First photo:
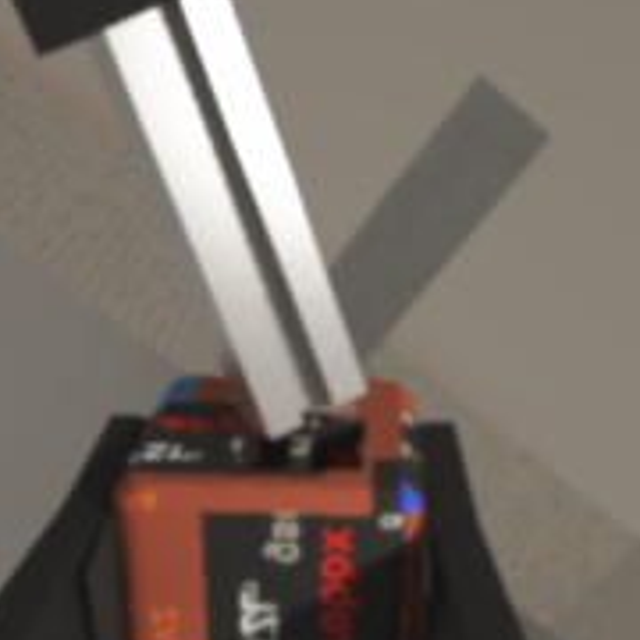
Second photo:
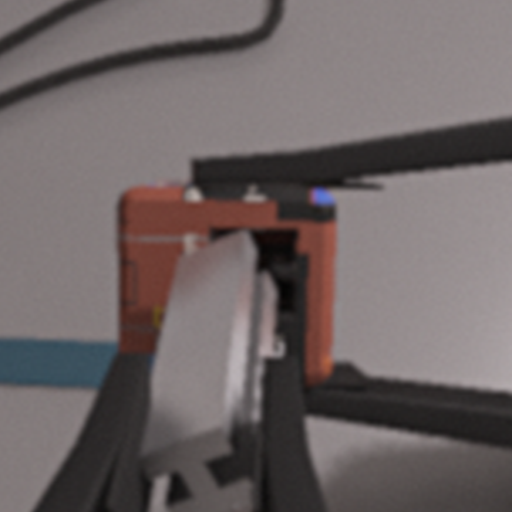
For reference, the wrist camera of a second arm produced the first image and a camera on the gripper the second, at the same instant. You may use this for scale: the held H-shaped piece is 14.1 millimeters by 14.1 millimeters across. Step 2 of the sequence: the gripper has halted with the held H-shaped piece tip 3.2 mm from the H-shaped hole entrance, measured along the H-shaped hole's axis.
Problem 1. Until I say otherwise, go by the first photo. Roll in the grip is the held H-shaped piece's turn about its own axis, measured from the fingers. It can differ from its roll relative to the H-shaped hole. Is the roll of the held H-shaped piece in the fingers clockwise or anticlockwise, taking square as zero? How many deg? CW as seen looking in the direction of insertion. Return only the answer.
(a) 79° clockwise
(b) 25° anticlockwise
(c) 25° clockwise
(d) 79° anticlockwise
b
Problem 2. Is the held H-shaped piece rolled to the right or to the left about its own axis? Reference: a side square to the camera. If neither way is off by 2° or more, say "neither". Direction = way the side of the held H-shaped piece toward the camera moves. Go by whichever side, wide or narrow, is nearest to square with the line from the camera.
Right
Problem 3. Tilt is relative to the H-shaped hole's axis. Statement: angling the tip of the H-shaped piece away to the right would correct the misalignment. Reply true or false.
false
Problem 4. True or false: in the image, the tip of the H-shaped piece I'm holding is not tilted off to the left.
True
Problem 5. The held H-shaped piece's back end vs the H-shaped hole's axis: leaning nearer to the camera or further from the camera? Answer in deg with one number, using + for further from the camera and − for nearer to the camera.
2
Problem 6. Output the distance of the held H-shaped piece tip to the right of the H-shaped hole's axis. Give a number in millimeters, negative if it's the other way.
0.5
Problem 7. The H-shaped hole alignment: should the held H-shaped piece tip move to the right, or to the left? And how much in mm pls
Left, 0.5 mm
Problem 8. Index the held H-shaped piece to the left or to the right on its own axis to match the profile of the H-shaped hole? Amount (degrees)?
Left, 25°
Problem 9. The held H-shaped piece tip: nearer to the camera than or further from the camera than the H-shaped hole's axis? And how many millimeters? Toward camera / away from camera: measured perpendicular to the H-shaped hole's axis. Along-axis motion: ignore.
Further, 4.8 mm
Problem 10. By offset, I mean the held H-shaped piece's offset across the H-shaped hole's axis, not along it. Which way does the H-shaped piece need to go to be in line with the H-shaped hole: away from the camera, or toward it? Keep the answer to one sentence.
It needs to go toward the camera.
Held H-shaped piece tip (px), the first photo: (302, 406)
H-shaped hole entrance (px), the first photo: (299, 442)
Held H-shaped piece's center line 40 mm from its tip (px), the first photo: (187, 109)
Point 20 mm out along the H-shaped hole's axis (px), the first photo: (298, 293)
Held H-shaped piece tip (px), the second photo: (227, 273)
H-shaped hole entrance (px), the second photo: (253, 272)
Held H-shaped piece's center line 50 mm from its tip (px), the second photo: (207, 417)
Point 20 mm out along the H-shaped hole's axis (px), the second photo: (249, 284)
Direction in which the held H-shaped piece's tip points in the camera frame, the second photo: [0.05, -0.59, 0.81]
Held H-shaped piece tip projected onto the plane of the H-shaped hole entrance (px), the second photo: (228, 271)
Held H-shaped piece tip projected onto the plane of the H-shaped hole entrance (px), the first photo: (302, 428)
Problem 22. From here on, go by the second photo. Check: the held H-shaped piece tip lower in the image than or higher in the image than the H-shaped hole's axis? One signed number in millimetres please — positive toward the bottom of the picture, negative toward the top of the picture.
-0.2
